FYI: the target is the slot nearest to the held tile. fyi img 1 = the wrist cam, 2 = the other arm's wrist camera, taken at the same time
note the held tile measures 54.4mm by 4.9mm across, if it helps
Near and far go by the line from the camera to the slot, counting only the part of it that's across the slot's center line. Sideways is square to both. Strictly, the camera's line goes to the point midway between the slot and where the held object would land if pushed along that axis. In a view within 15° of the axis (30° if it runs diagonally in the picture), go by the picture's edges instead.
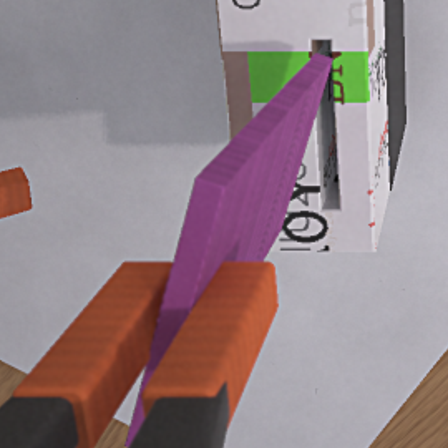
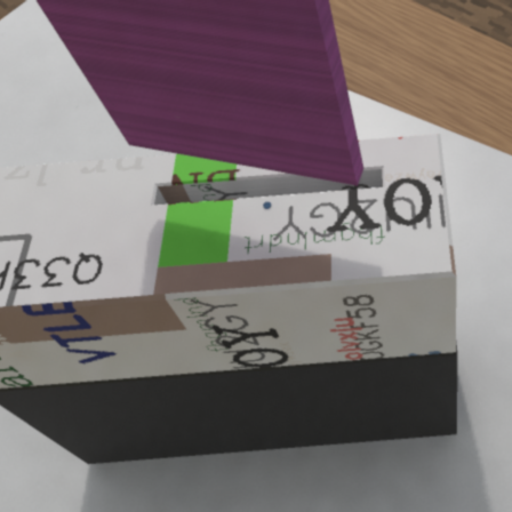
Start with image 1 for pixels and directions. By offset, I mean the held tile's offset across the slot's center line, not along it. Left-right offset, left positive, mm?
4.6 mm

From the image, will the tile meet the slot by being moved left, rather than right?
No

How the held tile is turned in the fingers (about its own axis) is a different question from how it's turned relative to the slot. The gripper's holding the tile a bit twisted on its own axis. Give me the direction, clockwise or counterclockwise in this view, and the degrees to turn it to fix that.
Counterclockwise, 19°

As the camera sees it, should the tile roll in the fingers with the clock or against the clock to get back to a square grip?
against the clock

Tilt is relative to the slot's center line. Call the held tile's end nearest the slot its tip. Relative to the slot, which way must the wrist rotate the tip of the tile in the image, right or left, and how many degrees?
Left, 2 degrees

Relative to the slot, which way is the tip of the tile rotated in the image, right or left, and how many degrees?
Right, 2 degrees

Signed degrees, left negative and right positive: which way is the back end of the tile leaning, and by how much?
-2°

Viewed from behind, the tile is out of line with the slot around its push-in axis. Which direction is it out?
Clockwise

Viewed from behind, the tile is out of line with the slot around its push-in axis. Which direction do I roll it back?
Counterclockwise
